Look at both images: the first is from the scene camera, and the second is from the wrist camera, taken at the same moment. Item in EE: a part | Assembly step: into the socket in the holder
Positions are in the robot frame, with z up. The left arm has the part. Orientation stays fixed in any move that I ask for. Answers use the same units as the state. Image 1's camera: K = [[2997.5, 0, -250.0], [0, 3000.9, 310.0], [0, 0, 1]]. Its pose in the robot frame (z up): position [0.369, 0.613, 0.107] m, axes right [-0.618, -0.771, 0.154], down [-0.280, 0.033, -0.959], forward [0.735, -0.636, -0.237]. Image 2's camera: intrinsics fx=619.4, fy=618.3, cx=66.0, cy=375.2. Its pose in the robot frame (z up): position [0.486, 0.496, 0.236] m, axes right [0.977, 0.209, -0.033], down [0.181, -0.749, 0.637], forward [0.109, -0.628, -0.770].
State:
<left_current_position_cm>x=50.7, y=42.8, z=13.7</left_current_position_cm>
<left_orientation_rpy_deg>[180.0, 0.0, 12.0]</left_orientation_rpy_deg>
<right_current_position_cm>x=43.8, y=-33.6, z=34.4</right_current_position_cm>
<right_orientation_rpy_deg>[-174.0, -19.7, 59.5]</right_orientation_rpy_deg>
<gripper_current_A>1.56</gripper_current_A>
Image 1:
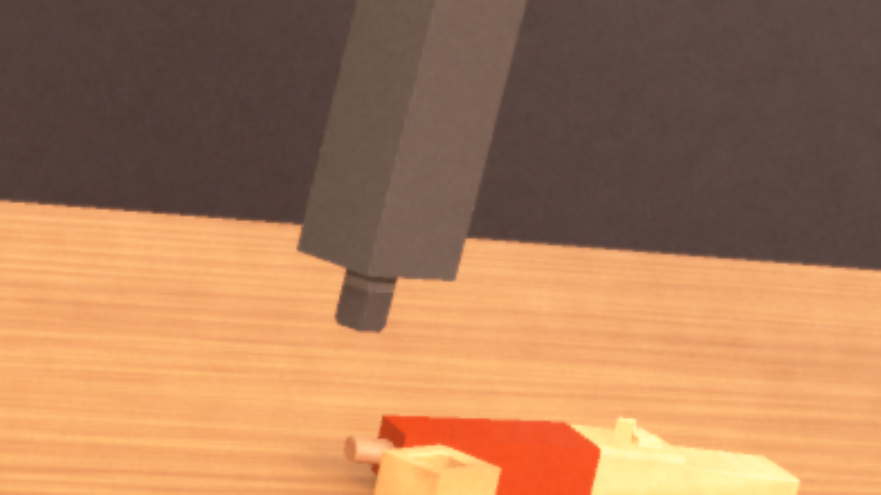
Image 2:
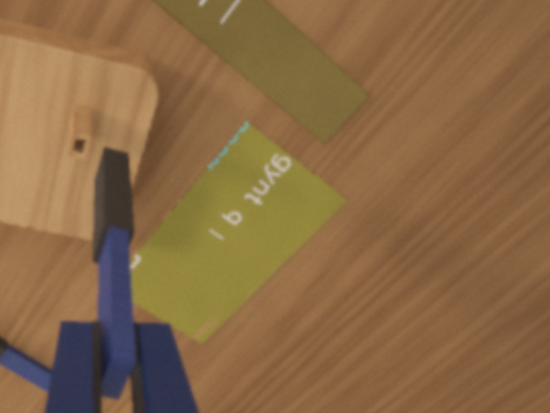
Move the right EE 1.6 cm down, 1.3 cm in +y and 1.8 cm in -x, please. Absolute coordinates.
x=42.0, y=-32.3, z=32.8

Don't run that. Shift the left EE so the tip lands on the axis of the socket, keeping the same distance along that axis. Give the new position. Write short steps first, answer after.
Now at x=50.7, y=42.8, z=13.7
Move by x=-0.9, y=-0.1, z=0.0
x: 50.7 - 0.9 = 49.8
y: 42.8 - 0.1 = 42.7
z: 13.7 + 0.0 = 13.7
Answer: x=49.8, y=42.7, z=13.7
